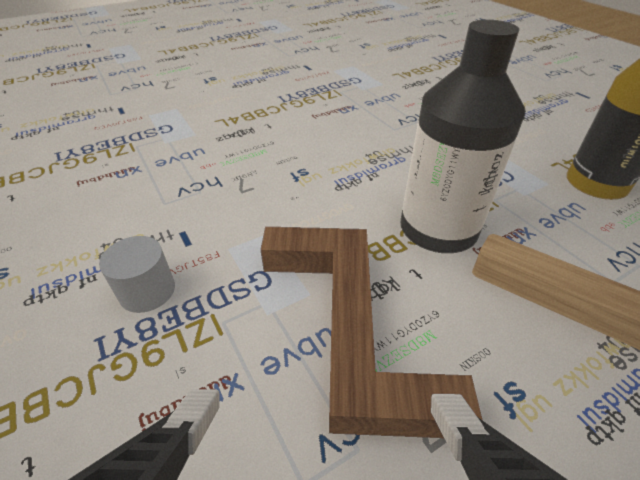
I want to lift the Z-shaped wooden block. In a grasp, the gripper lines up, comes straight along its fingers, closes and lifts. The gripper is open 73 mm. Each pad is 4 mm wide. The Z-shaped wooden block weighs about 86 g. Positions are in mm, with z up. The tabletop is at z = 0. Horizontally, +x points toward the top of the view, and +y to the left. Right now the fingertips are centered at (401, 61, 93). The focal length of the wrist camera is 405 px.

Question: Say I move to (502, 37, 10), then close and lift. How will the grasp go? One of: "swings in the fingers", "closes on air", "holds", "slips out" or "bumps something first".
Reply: holds

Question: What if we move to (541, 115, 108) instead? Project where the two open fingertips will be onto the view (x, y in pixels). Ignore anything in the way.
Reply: (163, 146) and (291, 147)

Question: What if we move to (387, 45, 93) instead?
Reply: (260, 442) and (488, 447)
